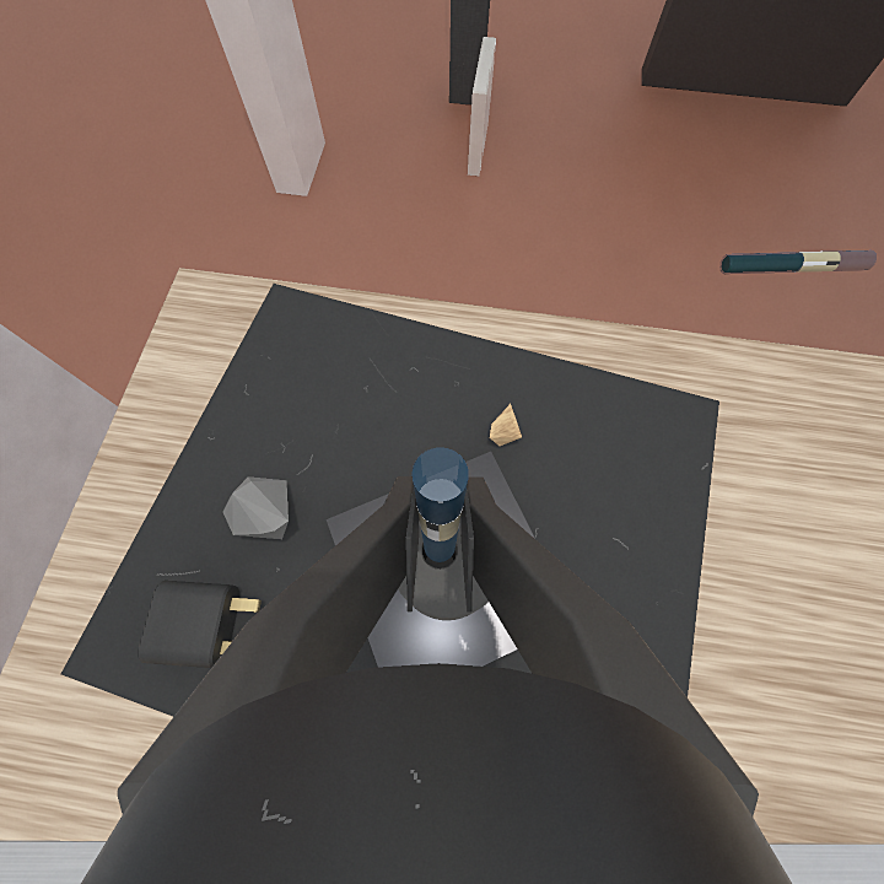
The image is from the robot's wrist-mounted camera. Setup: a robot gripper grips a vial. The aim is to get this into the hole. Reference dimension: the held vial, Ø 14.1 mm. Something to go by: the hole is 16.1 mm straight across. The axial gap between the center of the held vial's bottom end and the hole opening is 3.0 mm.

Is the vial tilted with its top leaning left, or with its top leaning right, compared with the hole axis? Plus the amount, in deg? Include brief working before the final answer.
Lower end at (439, 546)
50 mm back along its center line: (439, 523)
If it were straight, that would be at (439, 523)
The difference has a component of 0.2 px right
At about 2.77 px/mm, that's 0.2 / 2.77 = 0.1 mm
Its top leans asin(0.1 / 50) = 0° that way
Answer: 0°
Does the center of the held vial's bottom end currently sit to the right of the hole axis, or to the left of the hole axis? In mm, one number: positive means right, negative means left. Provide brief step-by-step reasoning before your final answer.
Lower end at (439, 546), hole at (439, 550)
Gap along the axis ≈ 3.0 mm
Pushed straight in, it lands at (439, 547)
Its miss has a component of 0.1 px right
Scale that way ≈ 2.16 px/mm
Offset = 0.1 / 2.16 = 0.0 mm
Answer: 0.0
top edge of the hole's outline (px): (439, 532)
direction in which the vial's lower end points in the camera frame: [-0.01, 0.37, 0.93]
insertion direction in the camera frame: [-0.01, 0.37, 0.93]
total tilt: 0°
